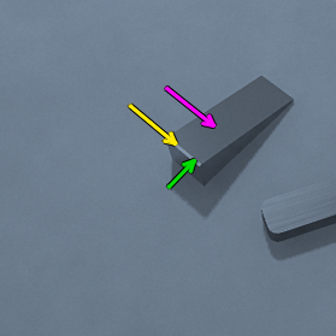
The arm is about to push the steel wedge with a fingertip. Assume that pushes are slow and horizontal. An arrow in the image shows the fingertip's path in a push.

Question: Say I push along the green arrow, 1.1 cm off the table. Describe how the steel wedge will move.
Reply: It slides along with almost no turn.
